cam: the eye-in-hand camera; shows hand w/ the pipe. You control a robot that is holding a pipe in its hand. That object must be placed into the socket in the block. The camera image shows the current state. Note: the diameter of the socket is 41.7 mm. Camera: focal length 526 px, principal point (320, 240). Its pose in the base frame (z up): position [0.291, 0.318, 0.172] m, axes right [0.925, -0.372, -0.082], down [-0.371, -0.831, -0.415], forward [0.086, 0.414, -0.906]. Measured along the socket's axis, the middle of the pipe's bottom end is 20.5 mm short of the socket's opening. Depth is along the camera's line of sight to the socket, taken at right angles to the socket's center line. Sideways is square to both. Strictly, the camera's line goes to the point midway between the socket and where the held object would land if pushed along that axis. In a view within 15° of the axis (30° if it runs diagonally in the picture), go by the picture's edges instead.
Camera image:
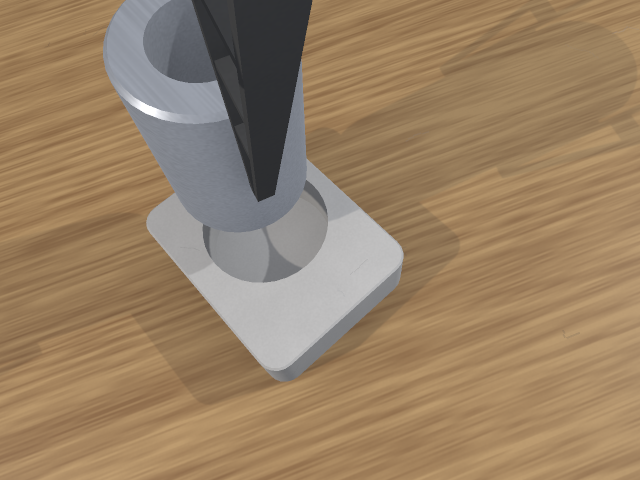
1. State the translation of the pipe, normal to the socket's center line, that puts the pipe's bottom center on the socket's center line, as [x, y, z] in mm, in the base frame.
[1.0, -8.4, 0.0]

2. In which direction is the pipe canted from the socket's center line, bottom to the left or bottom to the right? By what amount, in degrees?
3° left

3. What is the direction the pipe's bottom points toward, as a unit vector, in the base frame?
[-0.05, 0.09, -0.99]

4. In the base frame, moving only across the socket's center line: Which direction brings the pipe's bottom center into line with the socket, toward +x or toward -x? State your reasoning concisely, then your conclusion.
Move to the right ≈ 0.9 mm, along [1.00, 0.00, 0.00]
Move away from the viewer ≈ -8.4 mm, along [0.00, 1.00, 0.00]
x: 0.9 × 1.0 + -8.4 × 0.0 = 0.9 mm
=> +x

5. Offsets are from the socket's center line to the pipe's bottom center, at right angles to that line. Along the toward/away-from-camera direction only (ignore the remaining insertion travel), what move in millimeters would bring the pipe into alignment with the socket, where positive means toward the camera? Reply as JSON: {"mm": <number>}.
{"mm": 8.4}

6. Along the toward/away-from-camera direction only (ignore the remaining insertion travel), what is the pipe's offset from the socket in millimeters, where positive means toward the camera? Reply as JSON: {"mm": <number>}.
{"mm": -8.4}

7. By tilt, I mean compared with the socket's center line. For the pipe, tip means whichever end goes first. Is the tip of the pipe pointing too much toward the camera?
No

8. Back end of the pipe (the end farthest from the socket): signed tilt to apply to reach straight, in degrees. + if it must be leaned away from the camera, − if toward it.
5°

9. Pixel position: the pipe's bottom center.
(240, 170)

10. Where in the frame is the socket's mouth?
(264, 223)

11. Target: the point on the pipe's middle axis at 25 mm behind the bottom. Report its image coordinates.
(226, 124)

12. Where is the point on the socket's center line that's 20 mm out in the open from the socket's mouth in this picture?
(252, 192)

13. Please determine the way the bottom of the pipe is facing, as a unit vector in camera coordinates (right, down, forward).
[0.00, 0.36, 0.93]

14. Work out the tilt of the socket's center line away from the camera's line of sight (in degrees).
28

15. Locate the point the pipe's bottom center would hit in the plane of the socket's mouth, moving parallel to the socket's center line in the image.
(254, 203)

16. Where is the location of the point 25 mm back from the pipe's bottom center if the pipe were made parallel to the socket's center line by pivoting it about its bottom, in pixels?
(219, 119)

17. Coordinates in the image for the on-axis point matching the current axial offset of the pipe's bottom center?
(252, 191)
